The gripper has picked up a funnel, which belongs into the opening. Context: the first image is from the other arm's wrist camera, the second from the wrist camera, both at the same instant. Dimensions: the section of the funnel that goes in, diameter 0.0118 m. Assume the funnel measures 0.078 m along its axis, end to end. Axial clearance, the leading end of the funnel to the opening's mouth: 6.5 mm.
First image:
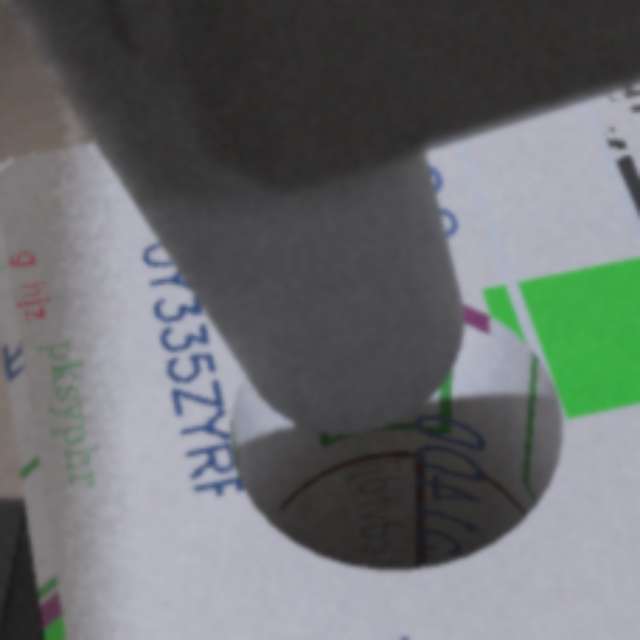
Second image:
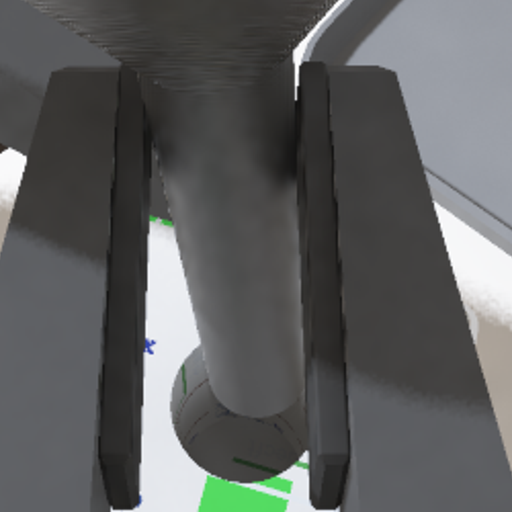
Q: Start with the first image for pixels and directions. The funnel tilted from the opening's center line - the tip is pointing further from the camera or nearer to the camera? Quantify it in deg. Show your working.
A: Tip at (352, 328)
10 mm back along its center line: (300, 209)
If it were straight, that would be at (343, 165)
The difference has a component of 37.3 px nearer to the camera
At about 20.39 px/mm, that's 37.3 / 20.39 = 1.8 mm
Its back end leans asin(1.8 / 10) = 10° that way, so its tip points further from the camera
Answer: further, 10 degrees
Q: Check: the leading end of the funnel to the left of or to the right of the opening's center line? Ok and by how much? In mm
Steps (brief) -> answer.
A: Tip at (352, 328), opening at (396, 424)
Gap along the axis ≈ 6.5 mm
Pushed straight in, it lands at (356, 417)
Its miss has a component of 39.6 px to the left
Scale that way ≈ 22.7 px/mm
Offset = 39.6 / 22.7 = 1.7 mm
Answer: left, 1.7 mm
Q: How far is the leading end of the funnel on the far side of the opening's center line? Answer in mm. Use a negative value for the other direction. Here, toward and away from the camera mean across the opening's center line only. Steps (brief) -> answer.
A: The first image: tip at (352, 328), opening at (396, 424)
The second image: tip at (258, 370), opening at (244, 404)
Let g be the gap along the axis, d the offset away from the first image's camera, and s the offset to the right in the first image
s ≈ -1.7 mm
In the first image it looks 4.0 mm out along the axis: 0.56 g + 0.83 d + 0.02 s = 4.0
In the second image it looks 1.1 mm across the axis (right is positive): 0.91 d - 0.42 s = 1.1
Solving: g = 6.6 mm, d = 0.4 mm
Answer: 0.4
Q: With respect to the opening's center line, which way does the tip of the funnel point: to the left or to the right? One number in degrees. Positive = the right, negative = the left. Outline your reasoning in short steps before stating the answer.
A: Tip at (352, 328)
10 mm back along its center line: (300, 209)
If it were straight, that would be at (343, 165)
The difference has a component of 43.7 px to the left
At about 27.1 px/mm, that's 43.7 / 27.1 = 1.6 mm
Its back end leans asin(1.6 / 10) = 9° that way, so its tip points to the right
Answer: 9
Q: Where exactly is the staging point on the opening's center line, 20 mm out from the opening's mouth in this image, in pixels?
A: (389, 106)
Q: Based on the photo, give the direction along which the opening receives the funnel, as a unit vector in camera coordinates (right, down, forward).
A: [-0.01, 0.62, 0.79]
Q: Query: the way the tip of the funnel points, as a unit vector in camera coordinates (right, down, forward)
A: [0.14, 0.45, 0.88]
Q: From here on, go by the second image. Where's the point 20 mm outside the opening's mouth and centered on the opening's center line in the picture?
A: (247, 339)
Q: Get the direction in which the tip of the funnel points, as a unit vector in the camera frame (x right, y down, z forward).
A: [0.10, 0.75, 0.66]
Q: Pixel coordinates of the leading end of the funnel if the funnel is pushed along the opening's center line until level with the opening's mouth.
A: (256, 390)
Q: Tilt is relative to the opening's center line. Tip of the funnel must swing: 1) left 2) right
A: 1
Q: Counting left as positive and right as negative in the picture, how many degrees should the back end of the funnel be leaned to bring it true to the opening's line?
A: -6°
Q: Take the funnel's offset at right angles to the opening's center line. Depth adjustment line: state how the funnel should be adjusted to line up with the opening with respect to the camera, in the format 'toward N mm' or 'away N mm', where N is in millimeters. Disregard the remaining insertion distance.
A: toward 1.4 mm
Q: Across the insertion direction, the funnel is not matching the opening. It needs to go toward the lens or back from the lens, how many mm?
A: Toward the lens, 1.4 mm.
